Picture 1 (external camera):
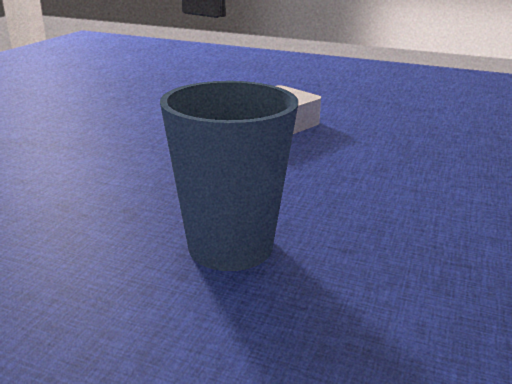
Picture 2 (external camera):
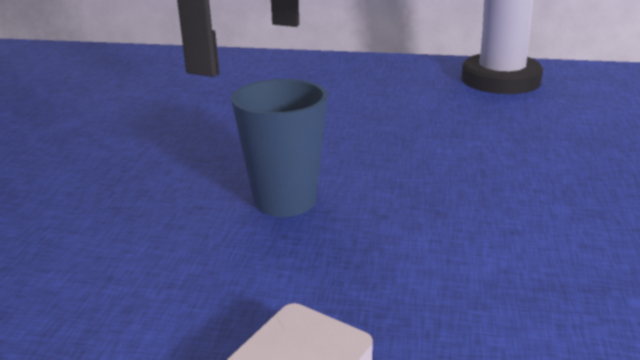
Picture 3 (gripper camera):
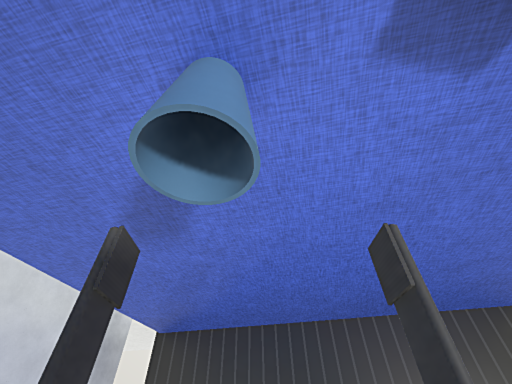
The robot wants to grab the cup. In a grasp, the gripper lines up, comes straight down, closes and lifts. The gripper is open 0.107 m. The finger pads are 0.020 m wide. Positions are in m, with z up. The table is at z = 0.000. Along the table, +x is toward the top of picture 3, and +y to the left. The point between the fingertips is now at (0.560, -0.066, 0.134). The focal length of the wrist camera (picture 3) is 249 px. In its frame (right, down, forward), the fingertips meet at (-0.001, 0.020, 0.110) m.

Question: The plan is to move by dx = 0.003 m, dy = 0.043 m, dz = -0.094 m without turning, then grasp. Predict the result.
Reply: It's held firmly, and lifts cleanly.

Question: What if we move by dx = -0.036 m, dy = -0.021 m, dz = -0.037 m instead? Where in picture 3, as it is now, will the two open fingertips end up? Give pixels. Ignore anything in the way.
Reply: (204, 219) and (367, 217)

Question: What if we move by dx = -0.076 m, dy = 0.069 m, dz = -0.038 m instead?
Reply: (93, 251) and (233, 249)

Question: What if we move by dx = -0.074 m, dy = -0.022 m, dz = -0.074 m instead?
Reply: (217, 211) and (341, 210)

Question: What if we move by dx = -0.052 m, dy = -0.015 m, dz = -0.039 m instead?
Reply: (198, 230) and (350, 228)

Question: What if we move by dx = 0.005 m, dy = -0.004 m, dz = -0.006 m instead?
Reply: (142, 220) and (382, 218)

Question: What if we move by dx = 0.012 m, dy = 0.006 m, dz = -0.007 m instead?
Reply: (112, 209) and (364, 206)

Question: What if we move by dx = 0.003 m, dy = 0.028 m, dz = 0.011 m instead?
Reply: (50, 259) and (316, 256)

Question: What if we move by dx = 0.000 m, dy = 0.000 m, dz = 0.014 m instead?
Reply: (121, 269) and (386, 266)
